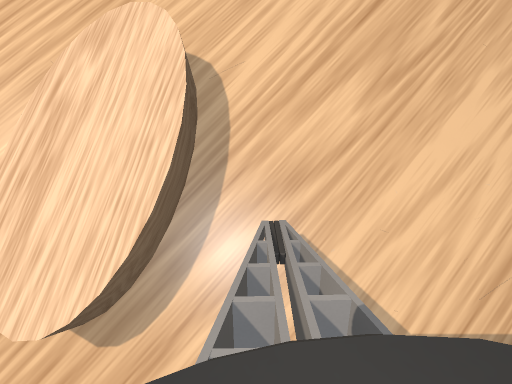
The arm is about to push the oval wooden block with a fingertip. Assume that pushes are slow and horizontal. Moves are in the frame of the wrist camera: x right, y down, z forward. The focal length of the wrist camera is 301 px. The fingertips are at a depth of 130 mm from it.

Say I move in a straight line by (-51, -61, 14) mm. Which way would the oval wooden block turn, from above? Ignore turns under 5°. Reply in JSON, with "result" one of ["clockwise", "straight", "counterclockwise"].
{"result": "counterclockwise"}

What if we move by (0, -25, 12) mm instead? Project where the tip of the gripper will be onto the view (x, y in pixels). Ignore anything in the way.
(272, 169)
